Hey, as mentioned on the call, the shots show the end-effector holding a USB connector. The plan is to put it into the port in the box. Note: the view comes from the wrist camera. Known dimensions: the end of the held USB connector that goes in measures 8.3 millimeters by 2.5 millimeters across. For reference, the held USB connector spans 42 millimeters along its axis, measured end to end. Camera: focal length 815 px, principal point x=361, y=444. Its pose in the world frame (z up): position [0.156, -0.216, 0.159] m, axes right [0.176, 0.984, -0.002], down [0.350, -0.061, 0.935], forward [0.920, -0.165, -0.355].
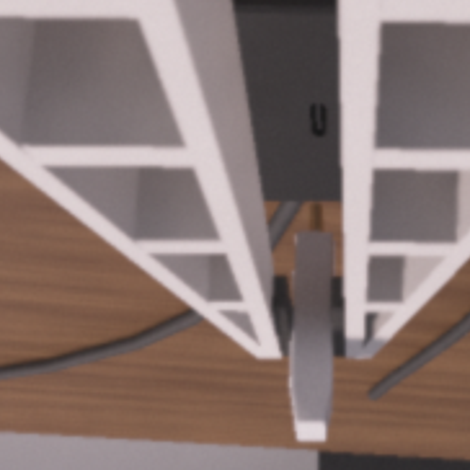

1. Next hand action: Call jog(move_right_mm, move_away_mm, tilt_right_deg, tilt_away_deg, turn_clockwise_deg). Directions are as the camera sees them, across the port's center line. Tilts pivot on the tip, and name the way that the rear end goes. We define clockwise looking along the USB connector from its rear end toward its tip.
jog(-0.1, 0.0, 0, 0, 0)
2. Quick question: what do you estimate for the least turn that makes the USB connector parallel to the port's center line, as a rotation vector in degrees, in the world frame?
[0, 0, 0]
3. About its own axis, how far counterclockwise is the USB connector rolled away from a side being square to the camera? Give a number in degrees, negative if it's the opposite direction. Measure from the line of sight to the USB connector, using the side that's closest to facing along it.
+3
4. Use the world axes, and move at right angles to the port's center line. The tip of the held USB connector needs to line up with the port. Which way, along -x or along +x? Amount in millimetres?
0 mm
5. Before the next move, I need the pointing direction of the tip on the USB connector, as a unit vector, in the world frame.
[-0.01, 0.00, -1.00]
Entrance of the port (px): x=318, y=120
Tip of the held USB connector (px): x=316, y=216
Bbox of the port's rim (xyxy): [309, 103, 326, 136]
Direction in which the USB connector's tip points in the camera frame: [0.00, -0.94, 0.35]
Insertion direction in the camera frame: [0.00, -0.93, 0.36]
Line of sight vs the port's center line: 48 degrees
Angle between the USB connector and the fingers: 85 degrees
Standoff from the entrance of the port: 22 mm
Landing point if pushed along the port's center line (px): x=318, y=119
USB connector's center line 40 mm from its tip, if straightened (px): x=311, y=421
